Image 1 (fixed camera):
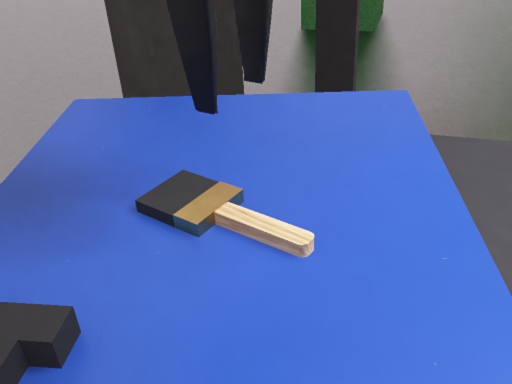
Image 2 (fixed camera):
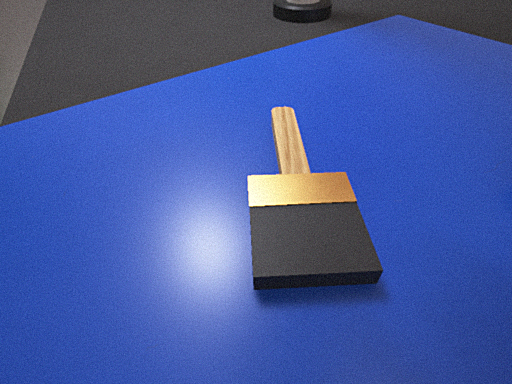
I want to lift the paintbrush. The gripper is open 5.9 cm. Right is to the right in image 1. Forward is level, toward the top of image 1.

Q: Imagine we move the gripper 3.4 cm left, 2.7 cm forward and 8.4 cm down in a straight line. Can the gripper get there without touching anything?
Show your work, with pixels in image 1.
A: Path of the gripper's tip: (231, 96) to (200, 179)
Height above the table: 11.2 cm to 2.8 cm
Nothing is in the way.
Answer: Yes.
